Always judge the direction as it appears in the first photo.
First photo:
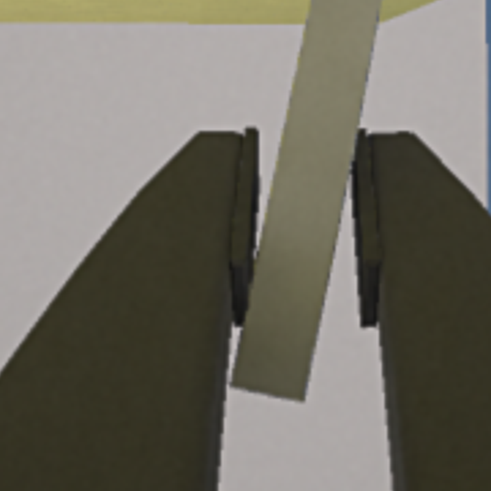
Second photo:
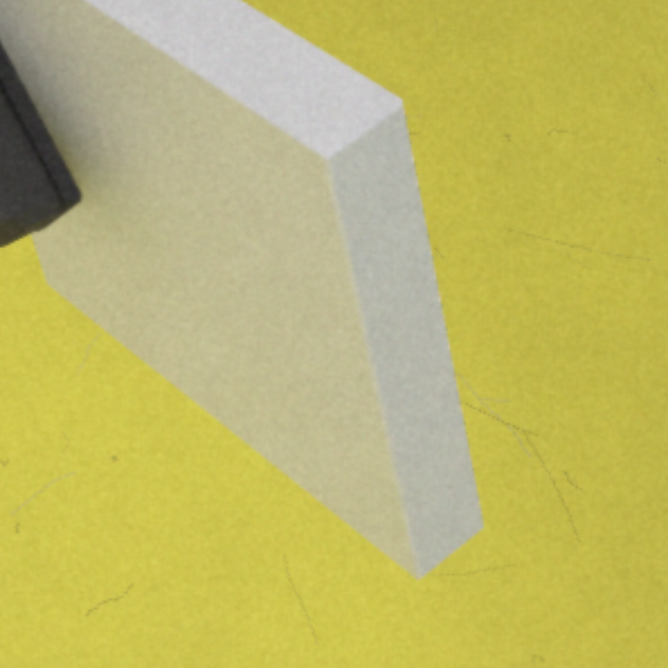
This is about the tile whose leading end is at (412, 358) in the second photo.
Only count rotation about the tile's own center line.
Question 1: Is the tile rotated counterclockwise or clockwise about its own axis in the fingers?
Clockwise
